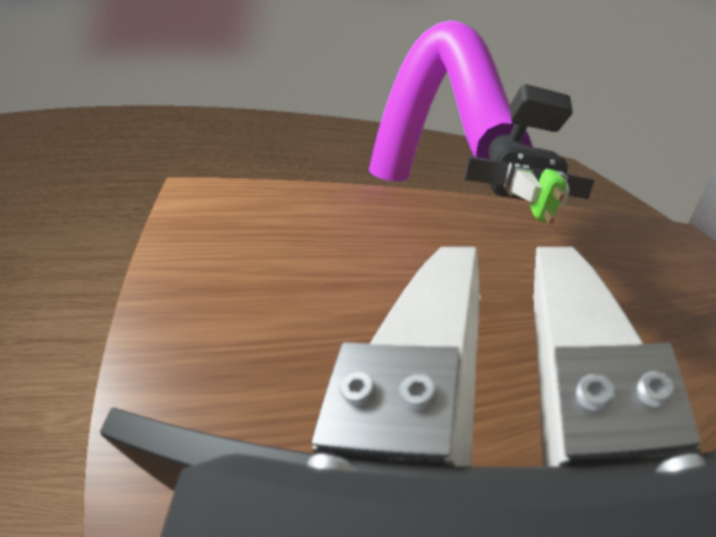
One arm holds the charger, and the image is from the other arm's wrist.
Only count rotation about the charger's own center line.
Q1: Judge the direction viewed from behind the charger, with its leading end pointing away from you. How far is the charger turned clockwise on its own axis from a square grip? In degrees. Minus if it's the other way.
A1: -5
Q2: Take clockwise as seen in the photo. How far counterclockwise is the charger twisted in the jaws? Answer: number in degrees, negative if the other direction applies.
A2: -5
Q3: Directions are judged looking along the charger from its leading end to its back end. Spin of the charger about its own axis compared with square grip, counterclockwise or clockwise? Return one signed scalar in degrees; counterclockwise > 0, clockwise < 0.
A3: -5
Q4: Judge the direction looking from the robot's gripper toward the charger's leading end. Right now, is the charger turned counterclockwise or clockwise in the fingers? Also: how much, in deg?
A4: counterclockwise, 5°
